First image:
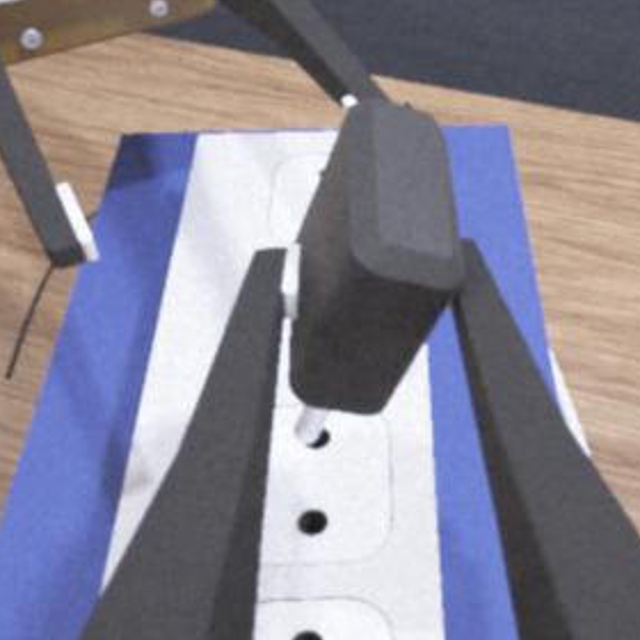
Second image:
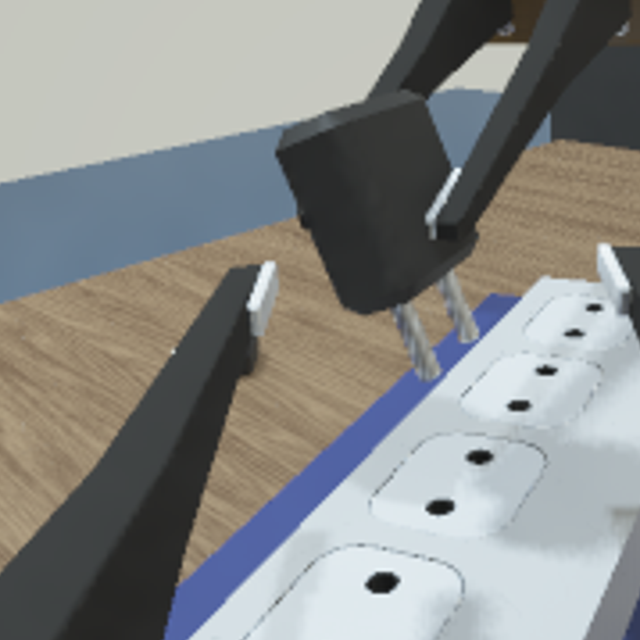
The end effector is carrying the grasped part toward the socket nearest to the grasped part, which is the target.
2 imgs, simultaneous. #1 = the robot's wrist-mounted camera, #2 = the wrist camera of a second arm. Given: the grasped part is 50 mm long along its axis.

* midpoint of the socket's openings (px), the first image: (314, 478)
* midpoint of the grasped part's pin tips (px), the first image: (304, 387)
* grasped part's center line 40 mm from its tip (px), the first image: (385, 223)
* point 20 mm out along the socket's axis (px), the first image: (306, 412)
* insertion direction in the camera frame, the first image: [0.00, 0.72, 0.70]
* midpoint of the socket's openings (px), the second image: (461, 480)
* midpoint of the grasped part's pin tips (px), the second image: (451, 357)
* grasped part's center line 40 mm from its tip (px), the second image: (369, 160)
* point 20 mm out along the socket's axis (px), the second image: (455, 391)
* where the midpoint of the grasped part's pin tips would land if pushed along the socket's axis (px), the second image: (459, 480)
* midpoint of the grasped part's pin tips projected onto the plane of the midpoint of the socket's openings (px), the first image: (316, 478)
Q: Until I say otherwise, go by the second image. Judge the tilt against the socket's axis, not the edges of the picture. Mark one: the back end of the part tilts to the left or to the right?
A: left
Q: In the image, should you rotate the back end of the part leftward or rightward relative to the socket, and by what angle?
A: Rightward, 18°
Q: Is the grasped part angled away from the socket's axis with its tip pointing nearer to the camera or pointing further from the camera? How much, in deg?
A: nearer, 11°
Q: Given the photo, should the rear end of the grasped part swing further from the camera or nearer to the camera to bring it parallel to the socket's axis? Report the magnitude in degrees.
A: nearer, 11°
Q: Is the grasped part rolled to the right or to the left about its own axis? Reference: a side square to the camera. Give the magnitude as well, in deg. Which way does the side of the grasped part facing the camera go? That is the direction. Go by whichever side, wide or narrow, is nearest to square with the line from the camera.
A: left, 30°
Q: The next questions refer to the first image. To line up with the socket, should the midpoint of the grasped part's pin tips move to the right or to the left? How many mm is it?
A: left, 0.3 mm
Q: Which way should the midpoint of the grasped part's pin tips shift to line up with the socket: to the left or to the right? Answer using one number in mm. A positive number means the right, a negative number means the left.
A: -0.3
